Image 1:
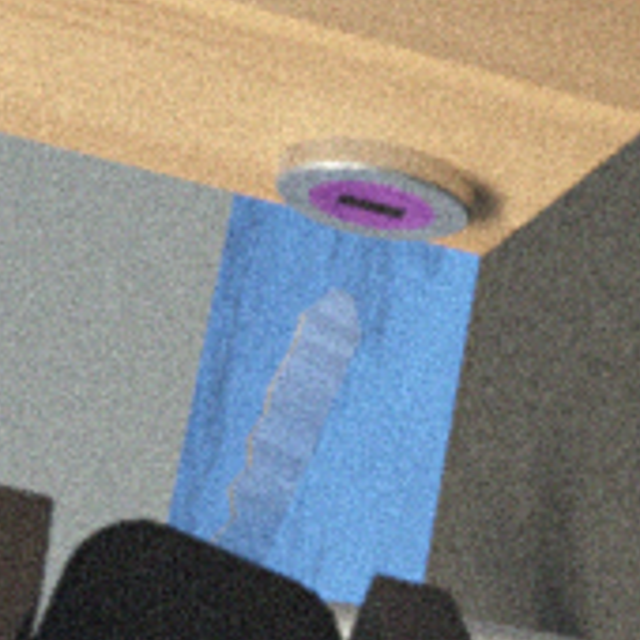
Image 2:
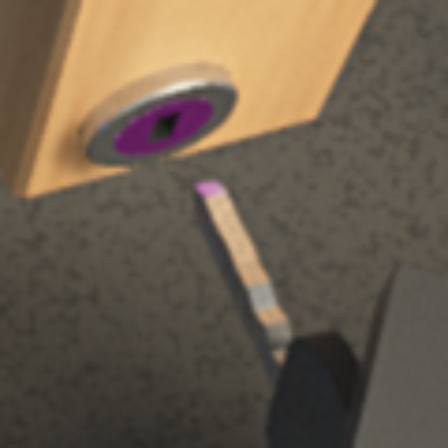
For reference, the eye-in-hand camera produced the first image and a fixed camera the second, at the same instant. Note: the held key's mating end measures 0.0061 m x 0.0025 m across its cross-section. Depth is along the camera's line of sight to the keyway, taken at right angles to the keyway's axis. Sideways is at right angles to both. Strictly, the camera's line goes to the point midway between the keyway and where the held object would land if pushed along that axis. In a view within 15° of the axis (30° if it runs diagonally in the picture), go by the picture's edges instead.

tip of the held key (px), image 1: (340, 294)
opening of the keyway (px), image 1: (371, 206)
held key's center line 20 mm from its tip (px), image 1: (256, 493)
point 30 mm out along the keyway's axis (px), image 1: (308, 519)
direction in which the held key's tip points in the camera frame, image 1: [0.39, -0.92, 0.04]
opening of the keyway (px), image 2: (163, 127)
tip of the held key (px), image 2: (203, 188)
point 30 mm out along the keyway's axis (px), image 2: (270, 360)
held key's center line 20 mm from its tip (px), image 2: (271, 332)
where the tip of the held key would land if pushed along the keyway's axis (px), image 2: (172, 120)
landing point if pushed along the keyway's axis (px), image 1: (360, 200)
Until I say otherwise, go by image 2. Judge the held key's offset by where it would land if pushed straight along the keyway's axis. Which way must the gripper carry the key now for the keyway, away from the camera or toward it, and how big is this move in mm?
Away from the camera, 1.0 mm.
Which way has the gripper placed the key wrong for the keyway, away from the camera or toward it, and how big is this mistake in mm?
Toward the camera, 1.0 mm.
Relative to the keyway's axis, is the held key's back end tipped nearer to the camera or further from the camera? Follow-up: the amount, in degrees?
11° nearer
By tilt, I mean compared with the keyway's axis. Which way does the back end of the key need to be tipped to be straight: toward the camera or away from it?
The back end needs to be tipped away from the camera.
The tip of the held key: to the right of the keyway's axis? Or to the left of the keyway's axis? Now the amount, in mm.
1.2 mm right
